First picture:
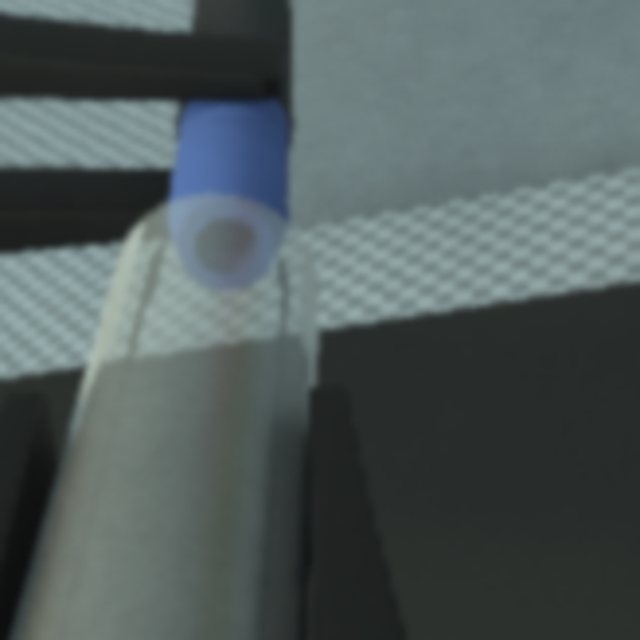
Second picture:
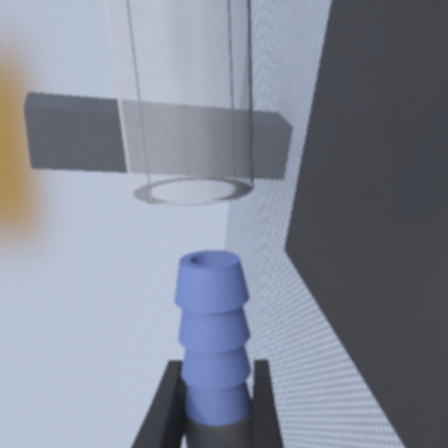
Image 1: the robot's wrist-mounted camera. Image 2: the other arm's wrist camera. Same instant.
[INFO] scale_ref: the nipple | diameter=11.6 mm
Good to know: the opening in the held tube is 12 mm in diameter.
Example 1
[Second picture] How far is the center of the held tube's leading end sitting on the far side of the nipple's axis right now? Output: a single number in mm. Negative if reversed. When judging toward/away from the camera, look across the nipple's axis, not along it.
0
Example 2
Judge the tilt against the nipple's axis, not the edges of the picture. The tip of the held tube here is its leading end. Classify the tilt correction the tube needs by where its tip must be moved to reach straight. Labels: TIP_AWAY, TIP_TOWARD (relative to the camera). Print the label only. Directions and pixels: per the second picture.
TIP_TOWARD
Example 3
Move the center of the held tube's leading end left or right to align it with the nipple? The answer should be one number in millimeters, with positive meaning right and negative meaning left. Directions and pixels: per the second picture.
2
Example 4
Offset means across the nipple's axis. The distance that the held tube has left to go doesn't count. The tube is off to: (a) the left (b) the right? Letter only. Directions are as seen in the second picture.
a
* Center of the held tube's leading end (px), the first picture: (218, 284)
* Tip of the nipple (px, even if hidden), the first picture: (226, 246)
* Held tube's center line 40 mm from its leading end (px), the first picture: (166, 612)
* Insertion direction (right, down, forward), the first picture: [0.01, -0.56, 0.83]
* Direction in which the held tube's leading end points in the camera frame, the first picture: [0.05, -0.57, 0.82]
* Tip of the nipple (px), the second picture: (209, 259)
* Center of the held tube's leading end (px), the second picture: (193, 190)
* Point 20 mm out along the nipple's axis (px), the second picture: (200, 110)
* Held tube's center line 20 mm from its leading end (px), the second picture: (179, 18)
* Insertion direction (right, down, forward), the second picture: [0.02, 0.87, 0.48]
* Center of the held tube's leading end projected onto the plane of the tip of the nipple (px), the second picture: (198, 259)
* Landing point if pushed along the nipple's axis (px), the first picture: (222, 230)
